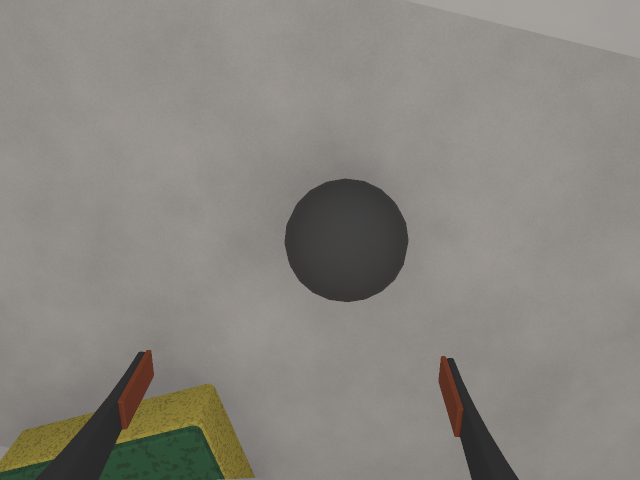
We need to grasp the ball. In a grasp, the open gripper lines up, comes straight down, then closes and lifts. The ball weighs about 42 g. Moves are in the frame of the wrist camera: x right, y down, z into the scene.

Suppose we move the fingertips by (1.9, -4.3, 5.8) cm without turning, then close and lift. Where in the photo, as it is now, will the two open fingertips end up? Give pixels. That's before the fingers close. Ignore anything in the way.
(238, 233) and (455, 236)

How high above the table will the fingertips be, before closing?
2.0 cm

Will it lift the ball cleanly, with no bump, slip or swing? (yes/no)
yes

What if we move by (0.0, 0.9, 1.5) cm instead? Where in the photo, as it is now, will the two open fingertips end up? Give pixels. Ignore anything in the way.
(165, 379) and (430, 384)

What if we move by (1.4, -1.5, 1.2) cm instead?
(205, 311) and (473, 316)

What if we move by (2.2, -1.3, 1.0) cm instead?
(225, 318) and (497, 324)

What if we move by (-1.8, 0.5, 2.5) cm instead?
(125, 361) and (377, 366)
